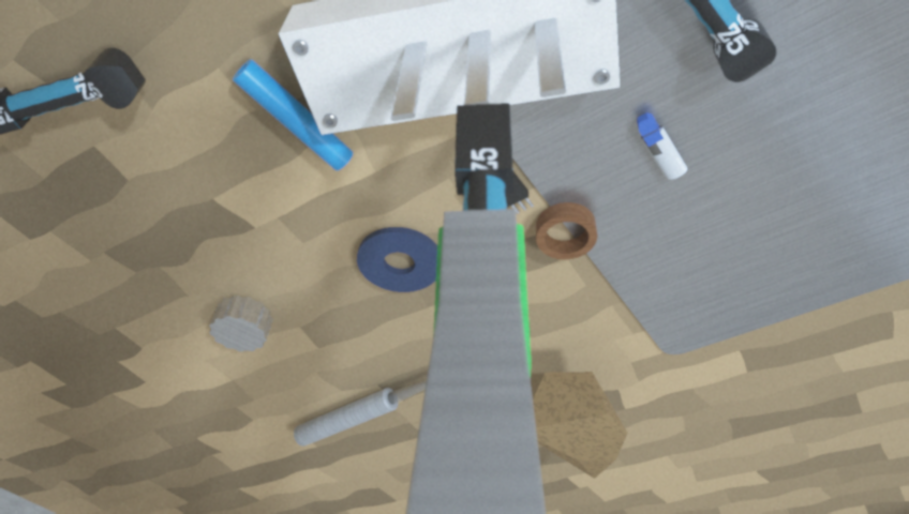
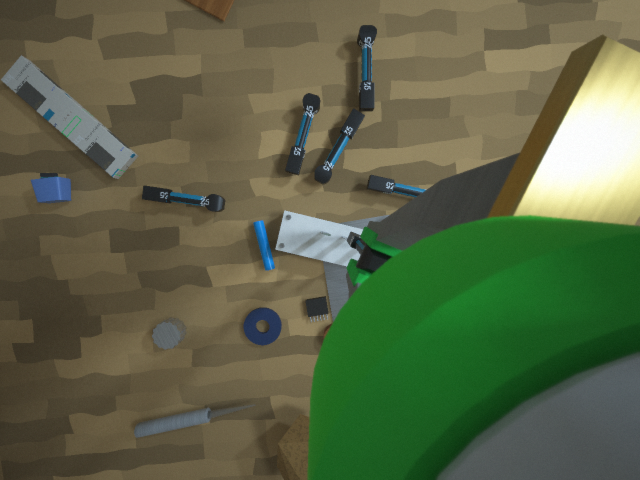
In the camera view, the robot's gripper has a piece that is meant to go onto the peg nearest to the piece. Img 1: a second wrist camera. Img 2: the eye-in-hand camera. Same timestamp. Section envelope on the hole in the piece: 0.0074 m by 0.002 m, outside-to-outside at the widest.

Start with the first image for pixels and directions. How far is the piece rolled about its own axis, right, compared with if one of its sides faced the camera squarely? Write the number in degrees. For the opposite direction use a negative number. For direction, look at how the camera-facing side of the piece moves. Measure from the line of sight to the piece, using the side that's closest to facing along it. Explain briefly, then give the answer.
Across its leading end, its midline runs from [457, 117] to [510, 115]
Square to the camera, that would run from [457, 116] to [510, 115]
So it's rolled about 2° left
Answer: -2
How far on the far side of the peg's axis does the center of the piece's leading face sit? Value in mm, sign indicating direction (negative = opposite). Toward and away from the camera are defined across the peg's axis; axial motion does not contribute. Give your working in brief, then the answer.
Leading end at [483, 116], peg at [476, 105]
Gap along the axis ≈ 8.8 mm
Pushed straight on, it lands at [484, 98]
Its miss has a component of 7.6 px closer to the camera
Scale that way ≈ 3.21 px/mm
Offset = 7.6 / 3.21 = 2.4 mm
Answer: -2.4
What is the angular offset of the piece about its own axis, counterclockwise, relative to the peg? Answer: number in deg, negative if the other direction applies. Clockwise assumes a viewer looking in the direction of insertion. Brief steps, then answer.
Across its leading end, its midline runs from [457, 117] to [510, 115]
Matched to the peg, that would run from [457, 120] to [509, 111]
So it's rolled about 8° clockwise
Answer: -8
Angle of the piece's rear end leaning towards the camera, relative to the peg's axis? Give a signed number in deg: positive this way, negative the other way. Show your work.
Leading end at [483, 116]
30 mm back along its center line: [484, 199]
If it were straight, that would be at [481, 188]
The difference has a component of 10.8 px farther from the camera
At about 3.35 px/mm, that's 10.8 / 3.35 = 3.2 mm
Its rear end leans asin(3.2 / 30) = 6° that way, so its leading end points closer to the camera
Answer: -6
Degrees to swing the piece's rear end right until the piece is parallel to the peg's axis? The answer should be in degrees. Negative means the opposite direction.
-2
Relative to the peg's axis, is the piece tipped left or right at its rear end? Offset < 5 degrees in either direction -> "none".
none
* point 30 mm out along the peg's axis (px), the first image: [473, 173]
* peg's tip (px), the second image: [351, 240]
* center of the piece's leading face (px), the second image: [356, 239]
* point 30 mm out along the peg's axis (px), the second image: [357, 242]
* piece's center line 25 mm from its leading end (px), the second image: [361, 245]
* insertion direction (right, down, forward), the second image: [-0.02, -0.06, 1.00]
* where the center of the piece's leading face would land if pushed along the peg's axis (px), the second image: [354, 238]
